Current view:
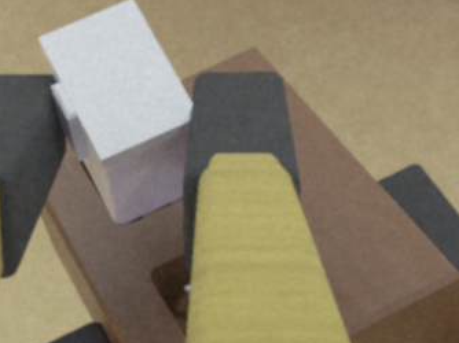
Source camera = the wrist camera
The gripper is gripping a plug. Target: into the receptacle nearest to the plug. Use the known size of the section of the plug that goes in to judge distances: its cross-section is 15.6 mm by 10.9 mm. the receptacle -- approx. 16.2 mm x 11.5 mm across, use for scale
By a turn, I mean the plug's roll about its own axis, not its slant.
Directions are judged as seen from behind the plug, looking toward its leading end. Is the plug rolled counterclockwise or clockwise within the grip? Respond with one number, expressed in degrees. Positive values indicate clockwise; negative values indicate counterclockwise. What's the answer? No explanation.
-27
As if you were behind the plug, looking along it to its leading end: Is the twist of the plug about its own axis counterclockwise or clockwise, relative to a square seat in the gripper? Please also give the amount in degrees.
27° counterclockwise
